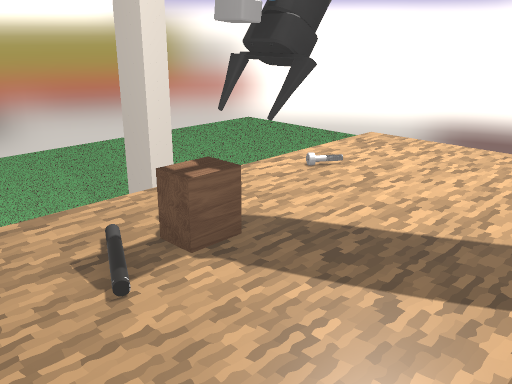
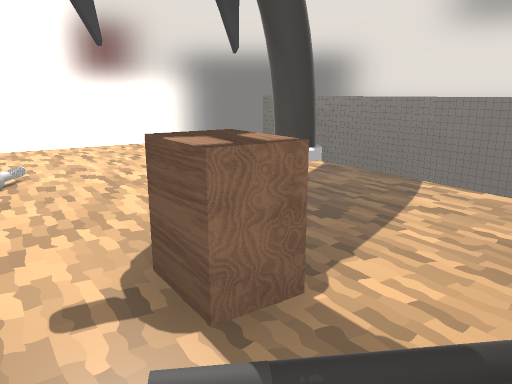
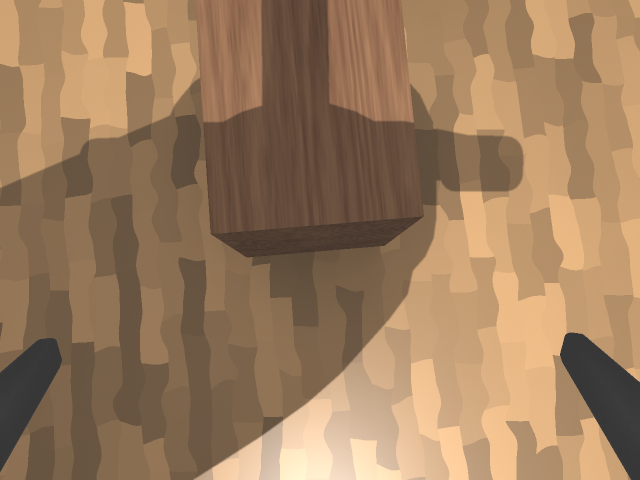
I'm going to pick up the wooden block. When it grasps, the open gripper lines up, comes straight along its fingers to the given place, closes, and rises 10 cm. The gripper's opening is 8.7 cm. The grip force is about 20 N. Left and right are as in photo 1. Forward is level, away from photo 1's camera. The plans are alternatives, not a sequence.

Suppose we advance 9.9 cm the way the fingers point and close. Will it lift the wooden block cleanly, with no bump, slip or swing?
Yes

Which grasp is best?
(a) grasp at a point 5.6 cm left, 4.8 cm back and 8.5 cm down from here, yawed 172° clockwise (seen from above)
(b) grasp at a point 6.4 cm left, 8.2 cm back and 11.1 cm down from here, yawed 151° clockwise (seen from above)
(a)

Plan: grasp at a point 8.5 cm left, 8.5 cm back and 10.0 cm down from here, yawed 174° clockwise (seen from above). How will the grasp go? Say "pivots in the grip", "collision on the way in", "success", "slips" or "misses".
misses

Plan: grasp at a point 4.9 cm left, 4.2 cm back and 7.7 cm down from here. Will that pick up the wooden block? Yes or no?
Yes

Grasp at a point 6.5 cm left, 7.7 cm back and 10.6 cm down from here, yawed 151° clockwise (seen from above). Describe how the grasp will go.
It slips out as the fingers close.

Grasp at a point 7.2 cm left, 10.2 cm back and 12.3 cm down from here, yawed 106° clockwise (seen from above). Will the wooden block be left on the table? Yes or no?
Yes

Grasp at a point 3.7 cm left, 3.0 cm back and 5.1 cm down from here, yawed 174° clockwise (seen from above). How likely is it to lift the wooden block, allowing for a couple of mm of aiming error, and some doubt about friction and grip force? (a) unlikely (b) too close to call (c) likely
b

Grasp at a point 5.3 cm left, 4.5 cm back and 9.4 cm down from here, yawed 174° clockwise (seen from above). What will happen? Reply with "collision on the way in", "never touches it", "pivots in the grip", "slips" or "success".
success

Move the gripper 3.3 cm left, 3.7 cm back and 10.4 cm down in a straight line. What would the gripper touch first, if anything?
Nothing

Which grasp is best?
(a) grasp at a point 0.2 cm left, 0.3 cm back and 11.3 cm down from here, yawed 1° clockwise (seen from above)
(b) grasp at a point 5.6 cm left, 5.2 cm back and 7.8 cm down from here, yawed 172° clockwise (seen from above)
(b)

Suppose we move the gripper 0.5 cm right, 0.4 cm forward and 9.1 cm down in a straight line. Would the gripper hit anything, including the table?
No

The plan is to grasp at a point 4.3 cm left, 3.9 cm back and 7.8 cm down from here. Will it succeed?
Yes

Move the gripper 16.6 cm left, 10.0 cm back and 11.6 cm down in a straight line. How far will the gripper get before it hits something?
About 9.7 cm
